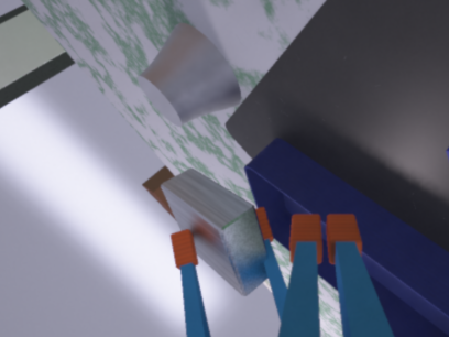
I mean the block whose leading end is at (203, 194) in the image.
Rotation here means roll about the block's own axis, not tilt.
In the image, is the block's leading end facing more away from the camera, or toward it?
toward

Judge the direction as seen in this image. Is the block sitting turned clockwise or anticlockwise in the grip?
anticlockwise

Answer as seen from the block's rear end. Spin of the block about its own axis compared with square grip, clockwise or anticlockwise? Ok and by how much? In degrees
28° clockwise

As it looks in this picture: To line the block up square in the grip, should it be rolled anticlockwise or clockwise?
clockwise

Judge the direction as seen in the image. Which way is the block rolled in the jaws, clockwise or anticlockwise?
anticlockwise
